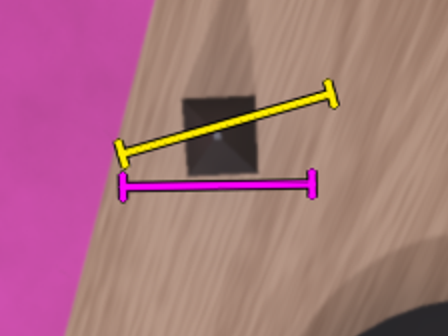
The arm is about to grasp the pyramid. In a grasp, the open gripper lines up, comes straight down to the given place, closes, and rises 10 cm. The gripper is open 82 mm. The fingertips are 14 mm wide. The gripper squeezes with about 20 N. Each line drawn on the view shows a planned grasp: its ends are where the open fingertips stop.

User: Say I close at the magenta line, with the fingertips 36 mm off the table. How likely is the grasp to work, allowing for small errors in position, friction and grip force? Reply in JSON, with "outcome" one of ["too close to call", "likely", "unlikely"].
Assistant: {"outcome": "unlikely"}
